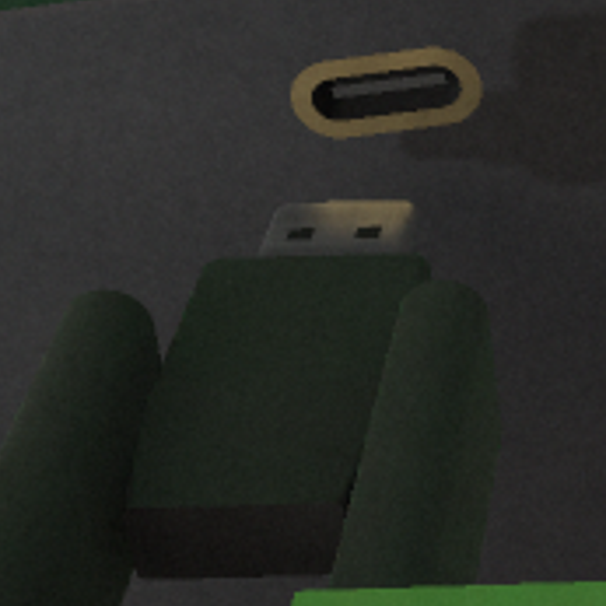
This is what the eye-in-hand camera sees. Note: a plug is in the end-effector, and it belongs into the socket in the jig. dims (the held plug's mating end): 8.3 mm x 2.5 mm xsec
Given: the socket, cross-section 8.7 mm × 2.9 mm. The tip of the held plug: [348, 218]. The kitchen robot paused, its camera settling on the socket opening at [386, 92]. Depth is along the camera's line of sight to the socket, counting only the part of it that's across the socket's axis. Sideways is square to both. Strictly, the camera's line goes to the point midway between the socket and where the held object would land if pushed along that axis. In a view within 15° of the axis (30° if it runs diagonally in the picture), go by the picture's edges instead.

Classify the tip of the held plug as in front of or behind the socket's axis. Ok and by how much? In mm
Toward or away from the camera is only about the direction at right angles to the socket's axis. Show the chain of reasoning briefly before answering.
Tip at [348, 218], socket at [386, 92]
Gap along the axis ≈ 6.6 mm
Pushed straight in, it lands at [369, 151]
Its miss has a component of 60.9 px away from the viewer
Scale that way ≈ 14.23 px/mm
Offset = 60.9 / 14.23 = 4.3 mm
=> behind, 4.3 mm

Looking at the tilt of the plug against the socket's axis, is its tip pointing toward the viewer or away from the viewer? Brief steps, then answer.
Tip at [348, 218]
20 mm back along its center line: [268, 455]
If it were straight, that would be at [272, 467]
The difference has a component of 10.8 px toward the viewer
At about 15.86 px/mm, that's 10.8 / 15.86 = 0.7 mm
Its back end leans asin(0.7 / 20) = 2° that way, so its tip points away from the viewer
=> away

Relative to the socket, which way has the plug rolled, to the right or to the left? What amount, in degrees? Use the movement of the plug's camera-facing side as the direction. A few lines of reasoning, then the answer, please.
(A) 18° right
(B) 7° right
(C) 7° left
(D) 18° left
Across its tip, its midline runs from [274, 219] to [422, 216]
Matched to the socket, that would run from [276, 227] to [420, 208]
So it's rolled about 7° to the right
=> B

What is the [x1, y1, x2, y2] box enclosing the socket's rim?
[311, 64, 461, 120]

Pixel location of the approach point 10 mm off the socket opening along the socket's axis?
[355, 194]

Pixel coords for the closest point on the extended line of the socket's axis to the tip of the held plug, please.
[366, 158]
